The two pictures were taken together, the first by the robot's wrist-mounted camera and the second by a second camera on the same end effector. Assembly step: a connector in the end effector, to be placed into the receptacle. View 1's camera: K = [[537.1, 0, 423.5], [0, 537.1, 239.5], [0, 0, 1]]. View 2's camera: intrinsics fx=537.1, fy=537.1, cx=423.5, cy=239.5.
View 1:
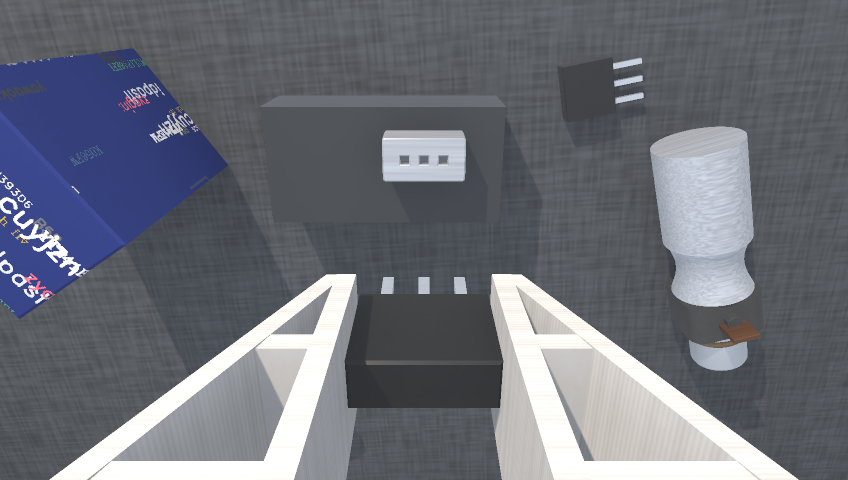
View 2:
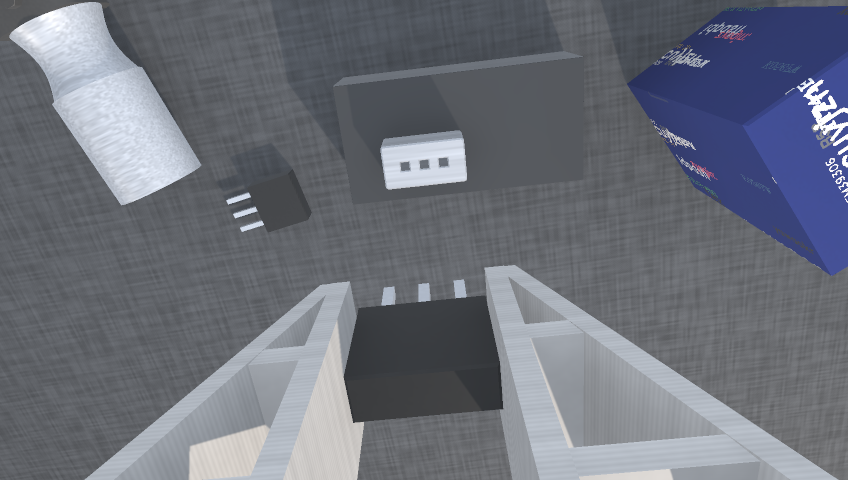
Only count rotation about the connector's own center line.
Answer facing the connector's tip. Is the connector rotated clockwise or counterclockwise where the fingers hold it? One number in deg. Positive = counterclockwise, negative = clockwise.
0.0
